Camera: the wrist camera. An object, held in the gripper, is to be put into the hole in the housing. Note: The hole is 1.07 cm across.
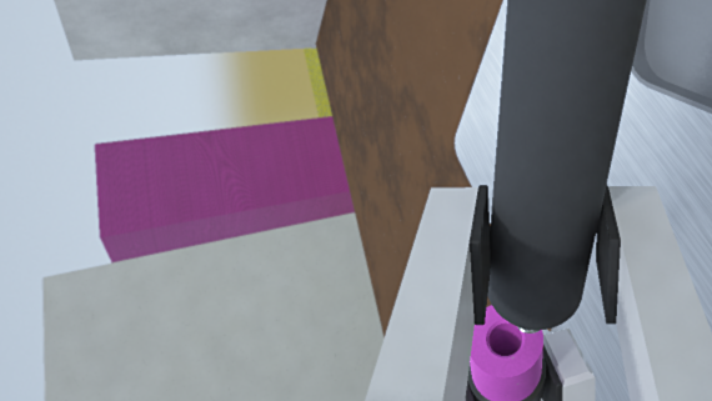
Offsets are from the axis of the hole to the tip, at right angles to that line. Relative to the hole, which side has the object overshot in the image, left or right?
Right
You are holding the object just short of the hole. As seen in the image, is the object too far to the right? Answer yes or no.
Yes
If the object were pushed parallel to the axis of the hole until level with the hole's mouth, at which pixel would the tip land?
(529, 328)
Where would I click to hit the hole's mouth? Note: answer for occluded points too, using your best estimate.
(505, 338)
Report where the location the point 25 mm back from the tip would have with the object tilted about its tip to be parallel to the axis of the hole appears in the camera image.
(530, 277)
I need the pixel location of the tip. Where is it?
(529, 319)
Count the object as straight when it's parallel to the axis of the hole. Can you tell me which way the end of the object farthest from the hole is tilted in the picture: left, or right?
Right
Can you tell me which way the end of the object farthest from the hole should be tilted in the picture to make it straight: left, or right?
Left
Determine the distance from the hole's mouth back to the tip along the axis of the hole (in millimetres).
6.2
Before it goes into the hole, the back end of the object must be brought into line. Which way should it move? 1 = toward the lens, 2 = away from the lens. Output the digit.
1
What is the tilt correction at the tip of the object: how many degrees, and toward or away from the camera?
2.3° away from the camera
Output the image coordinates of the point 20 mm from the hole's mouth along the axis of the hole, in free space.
(504, 307)
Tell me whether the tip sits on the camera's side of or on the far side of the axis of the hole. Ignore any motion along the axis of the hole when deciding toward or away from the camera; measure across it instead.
Far side
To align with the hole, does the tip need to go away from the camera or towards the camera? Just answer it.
Towards
